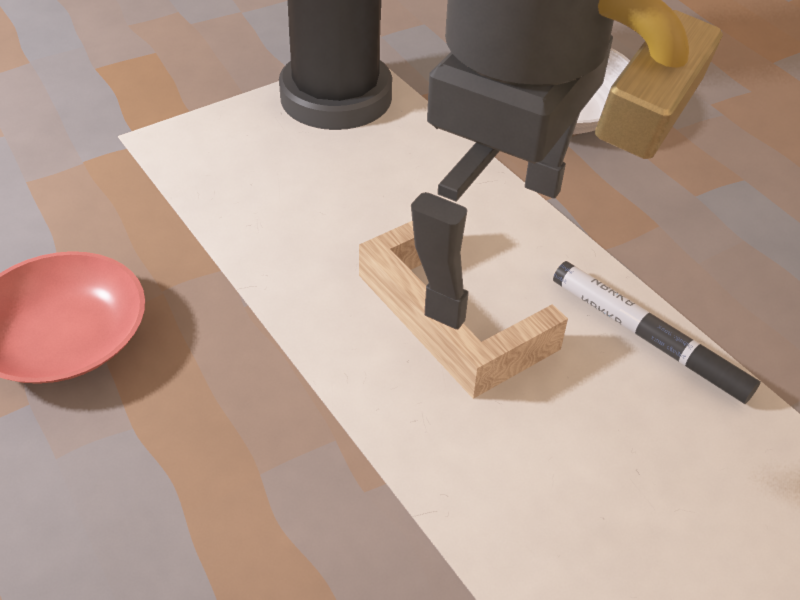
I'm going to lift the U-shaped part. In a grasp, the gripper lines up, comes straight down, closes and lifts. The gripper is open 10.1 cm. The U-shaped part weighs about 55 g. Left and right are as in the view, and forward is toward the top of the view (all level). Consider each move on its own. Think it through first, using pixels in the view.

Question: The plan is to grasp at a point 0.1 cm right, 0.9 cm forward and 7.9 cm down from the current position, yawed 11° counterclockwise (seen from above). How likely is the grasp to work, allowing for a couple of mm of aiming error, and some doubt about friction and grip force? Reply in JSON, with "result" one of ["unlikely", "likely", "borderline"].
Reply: Open fingertips: (456, 405) and (505, 280)
Their height above the table: 3.4 cm
Way in: clear.
Between the pads: nothing. They close 0.6 cm short of it.
Answer: {"result": "unlikely"}

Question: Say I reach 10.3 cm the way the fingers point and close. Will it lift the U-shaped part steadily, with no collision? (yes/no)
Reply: Open fingertips: (437, 439) and (516, 323)
Their height above the table: 1.0 cm
Way in: clear.
The fingers overlap it by 1.8 cm from their tips.
Width at the pads: 3.9 cm
Once gripped, the pads press on it about 20° from head-on.
Weight: about 55 g
Center of mass: (444, 303), 5.3 cm horizontally from the middle of where it's gripped
The pads can hold that.
Answer: yes

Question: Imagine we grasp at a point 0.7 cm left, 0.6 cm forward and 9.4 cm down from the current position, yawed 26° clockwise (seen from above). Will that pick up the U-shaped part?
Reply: Open fingertips: (395, 397) and (536, 325)
Their height above the table: 1.9 cm
Way in: a finger hits the U-shaped part at (548, 323).
Answer: No
